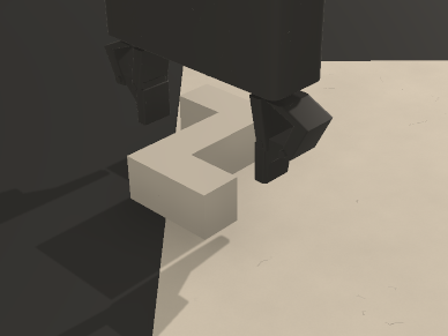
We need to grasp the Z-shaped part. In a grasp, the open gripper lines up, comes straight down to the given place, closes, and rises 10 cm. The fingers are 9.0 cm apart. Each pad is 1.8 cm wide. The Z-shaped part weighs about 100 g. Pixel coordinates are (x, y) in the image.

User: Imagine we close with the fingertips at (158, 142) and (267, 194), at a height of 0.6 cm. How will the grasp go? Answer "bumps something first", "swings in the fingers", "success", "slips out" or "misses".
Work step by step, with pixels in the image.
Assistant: Way in: clear.
The fingers overlap it by 2.2 cm from their tips.
Width at the pads: 2.4 cm
Once gripped, the pads press on it head-on.
Weight: about 100 g
Center of mass: (206, 153), 0.1 cm horizontally from the middle of where it's gripped
The pads can hold that.
Answer: success
